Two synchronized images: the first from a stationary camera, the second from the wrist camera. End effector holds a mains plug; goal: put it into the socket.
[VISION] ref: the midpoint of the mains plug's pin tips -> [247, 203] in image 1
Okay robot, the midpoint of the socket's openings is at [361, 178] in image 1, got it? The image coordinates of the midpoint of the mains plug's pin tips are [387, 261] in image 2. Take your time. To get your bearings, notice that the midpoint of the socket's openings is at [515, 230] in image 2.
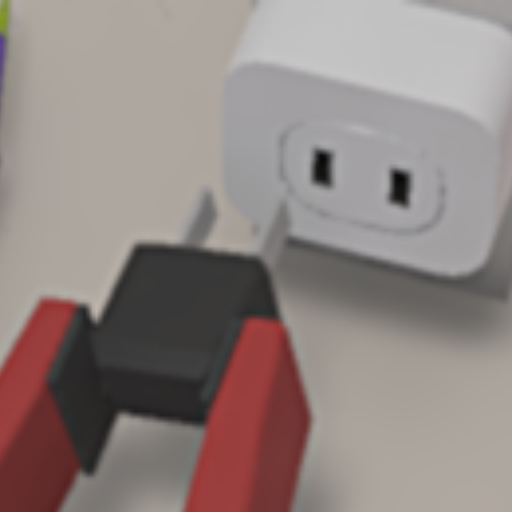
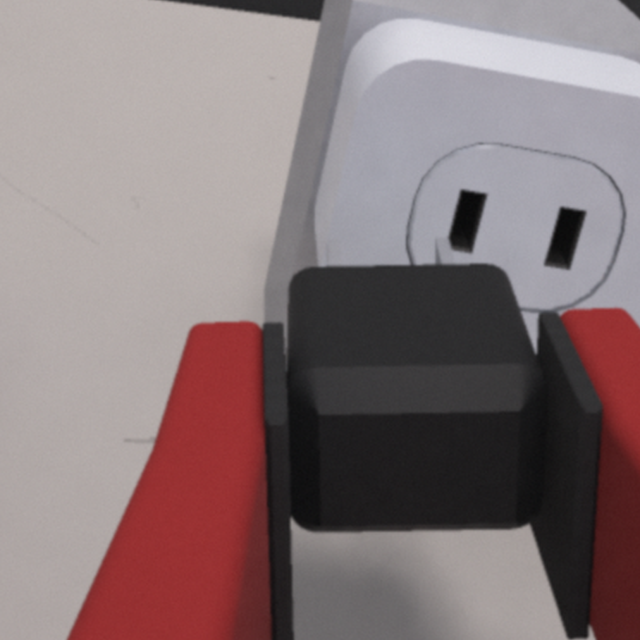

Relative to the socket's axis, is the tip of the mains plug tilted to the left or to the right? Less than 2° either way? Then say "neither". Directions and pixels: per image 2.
neither
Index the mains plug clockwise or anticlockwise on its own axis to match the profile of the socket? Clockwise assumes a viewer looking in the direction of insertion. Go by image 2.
clockwise
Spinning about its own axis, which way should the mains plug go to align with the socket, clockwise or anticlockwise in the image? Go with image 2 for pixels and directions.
It should go clockwise.
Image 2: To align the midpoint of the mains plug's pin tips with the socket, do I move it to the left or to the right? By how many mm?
right, 16 mm
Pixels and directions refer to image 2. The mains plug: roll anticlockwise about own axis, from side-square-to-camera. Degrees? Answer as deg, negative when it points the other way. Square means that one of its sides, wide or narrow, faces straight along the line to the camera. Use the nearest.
-7.9
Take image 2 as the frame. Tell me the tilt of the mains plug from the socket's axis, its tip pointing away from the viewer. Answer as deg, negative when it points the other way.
0.8
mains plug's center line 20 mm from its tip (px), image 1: [203, 297]
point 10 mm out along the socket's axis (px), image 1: [342, 225]
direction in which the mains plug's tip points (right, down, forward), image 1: [0.33, -0.84, 0.42]
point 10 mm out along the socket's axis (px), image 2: [532, 266]
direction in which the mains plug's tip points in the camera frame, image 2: [0.00, -0.29, 0.96]
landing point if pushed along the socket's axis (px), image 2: [381, 234]
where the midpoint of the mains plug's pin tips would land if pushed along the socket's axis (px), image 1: [262, 169]
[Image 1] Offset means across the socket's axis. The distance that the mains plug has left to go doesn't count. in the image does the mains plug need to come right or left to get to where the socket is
right
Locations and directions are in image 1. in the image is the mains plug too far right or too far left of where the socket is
too far left
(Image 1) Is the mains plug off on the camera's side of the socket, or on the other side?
the other side
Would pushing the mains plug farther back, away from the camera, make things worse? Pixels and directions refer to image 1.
Yes
